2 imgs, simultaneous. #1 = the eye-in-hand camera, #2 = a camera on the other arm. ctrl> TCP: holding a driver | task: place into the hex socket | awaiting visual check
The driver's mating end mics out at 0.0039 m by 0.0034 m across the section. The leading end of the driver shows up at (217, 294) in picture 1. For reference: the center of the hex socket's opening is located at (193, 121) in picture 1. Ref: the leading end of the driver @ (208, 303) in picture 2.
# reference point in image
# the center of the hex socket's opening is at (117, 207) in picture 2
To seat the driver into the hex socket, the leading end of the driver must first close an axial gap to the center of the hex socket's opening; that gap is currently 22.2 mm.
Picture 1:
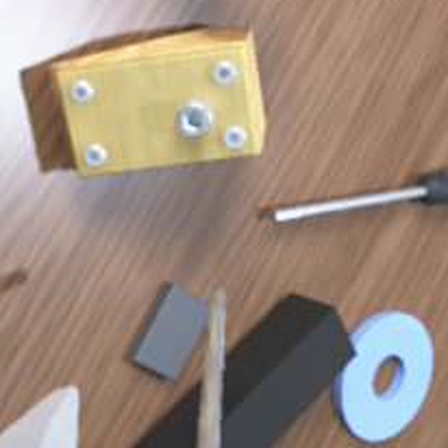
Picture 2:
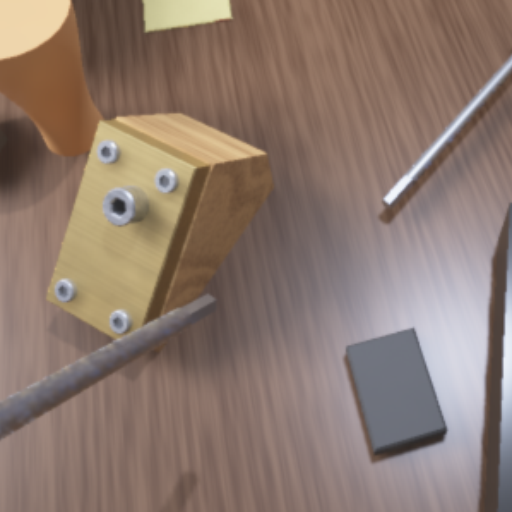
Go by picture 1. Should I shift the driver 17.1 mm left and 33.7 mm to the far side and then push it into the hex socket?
Not yet. That move goes the wrong way. Tilt the driver's back end 3° left, pivoting on its tip. Turn it 8° counterclockwise, as seen from its back end. Move the driver 17.1 mm left and 33.7 mm to the near side. Then slide it straight in.
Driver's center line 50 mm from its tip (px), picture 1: (210, 409)
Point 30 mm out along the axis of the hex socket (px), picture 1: (179, 152)
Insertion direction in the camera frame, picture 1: [0.00, -0.34, 0.94]
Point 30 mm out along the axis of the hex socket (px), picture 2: (15, 232)
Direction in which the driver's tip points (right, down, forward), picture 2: [0.26, -0.06, 0.96]
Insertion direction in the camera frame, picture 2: [0.32, -0.08, 0.95]
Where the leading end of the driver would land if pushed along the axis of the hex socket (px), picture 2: (263, 274)
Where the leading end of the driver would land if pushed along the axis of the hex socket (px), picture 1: (224, 260)
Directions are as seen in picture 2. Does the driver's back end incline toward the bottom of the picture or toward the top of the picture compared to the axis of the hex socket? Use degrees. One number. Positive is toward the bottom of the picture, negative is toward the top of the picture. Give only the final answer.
0
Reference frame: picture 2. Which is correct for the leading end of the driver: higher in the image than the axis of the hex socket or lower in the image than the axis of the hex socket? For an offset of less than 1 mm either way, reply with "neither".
Lower
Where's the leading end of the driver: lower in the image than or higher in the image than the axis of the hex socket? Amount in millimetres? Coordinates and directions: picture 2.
Lower, 24.3 mm
